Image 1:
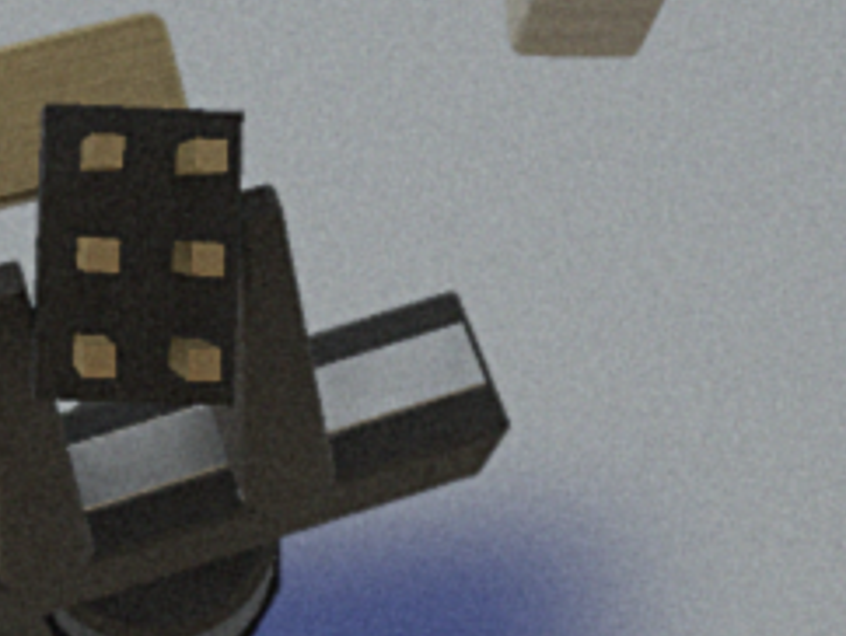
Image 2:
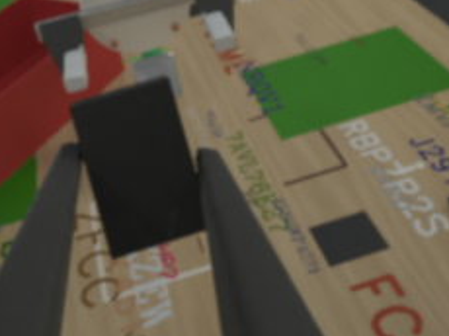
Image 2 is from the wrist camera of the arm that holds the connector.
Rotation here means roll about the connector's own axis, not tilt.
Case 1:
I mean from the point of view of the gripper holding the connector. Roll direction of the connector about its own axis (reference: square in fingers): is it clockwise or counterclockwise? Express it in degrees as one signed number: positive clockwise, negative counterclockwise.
-19
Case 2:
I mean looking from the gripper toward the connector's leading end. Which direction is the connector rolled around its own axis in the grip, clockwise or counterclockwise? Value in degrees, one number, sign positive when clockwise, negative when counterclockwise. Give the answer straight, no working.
-19
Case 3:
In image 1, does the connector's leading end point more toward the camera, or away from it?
toward
